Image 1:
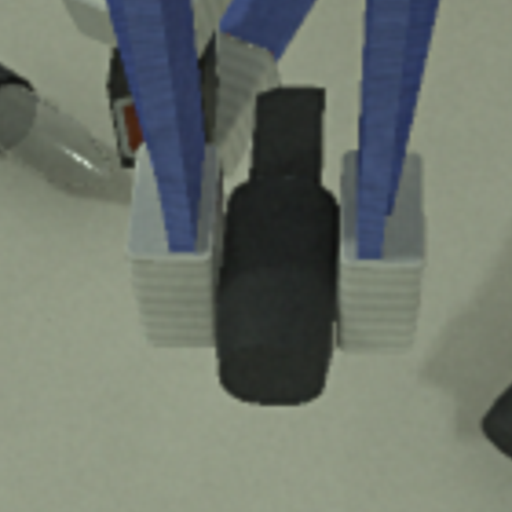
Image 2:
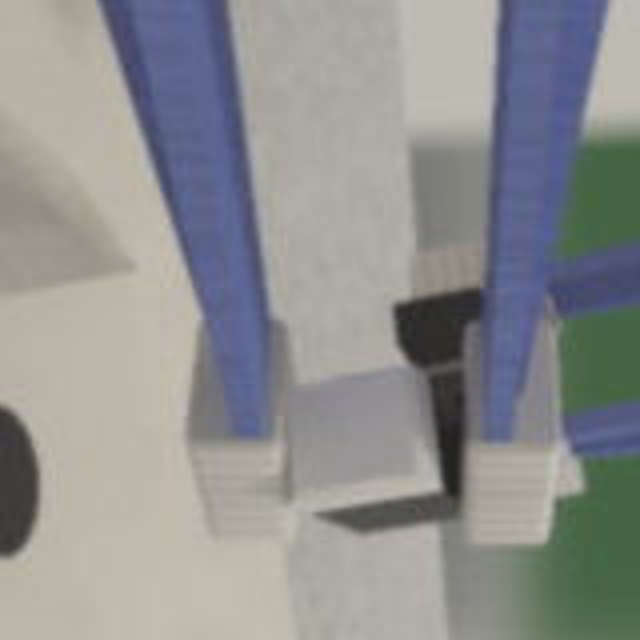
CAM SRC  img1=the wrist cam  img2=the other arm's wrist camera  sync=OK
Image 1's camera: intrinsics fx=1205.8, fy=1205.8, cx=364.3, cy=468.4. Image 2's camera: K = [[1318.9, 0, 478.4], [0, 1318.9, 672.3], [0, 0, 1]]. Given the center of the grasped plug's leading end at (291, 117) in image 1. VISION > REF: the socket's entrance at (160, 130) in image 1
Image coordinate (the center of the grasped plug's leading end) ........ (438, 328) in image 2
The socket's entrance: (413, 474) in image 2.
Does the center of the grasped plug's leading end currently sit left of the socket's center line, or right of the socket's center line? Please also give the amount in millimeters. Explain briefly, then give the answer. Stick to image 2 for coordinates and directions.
Tip at (438, 328), socket at (413, 474)
Gap along the axis ≈ 1.8 mm
Pushed straight in, it lands at (435, 324)
Its miss has a component of 21.8 px right
Scale that way ≈ 7.3 px/mm
Offset = 21.8 / 7.3 = 3.0 mm
Answer: Right, 3.0 mm
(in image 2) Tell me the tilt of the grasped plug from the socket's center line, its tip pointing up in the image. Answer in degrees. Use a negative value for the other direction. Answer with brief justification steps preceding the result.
Tip at (438, 328)
10 mm back along its center line: (457, 349)
If it were straight, that would be at (456, 348)
The difference has a component of 1.1 px down in the image
At about 7.03 px/mm, that's 1.1 / 7.03 = 0.2 mm
Its tail end leans asin(0.2 / 10) = 1° that way, so its tip points up in the image
Answer: 1
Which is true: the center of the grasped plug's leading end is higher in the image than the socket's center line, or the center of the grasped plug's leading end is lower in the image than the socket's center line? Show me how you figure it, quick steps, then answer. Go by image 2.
Tip at (438, 328), socket at (413, 474)
Gap along the axis ≈ 1.8 mm
Pushed straight in, it lands at (435, 324)
Its miss has a component of 148.8 px up in the image
Scale that way ≈ 7.5 px/mm
Offset = 148.8 / 7.5 = 19.8 mm
Answer: Higher
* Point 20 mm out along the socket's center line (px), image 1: (148, 236)
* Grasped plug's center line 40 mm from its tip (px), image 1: (274, 346)
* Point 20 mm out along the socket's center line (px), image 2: (449, 498)
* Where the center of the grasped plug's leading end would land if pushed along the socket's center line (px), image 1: (291, 107)
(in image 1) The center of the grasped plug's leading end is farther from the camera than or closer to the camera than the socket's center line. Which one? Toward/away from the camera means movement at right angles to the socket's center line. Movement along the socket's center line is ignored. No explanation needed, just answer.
Closer
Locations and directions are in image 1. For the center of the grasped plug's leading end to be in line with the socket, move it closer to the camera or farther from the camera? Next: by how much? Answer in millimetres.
Farther, 7.7 mm
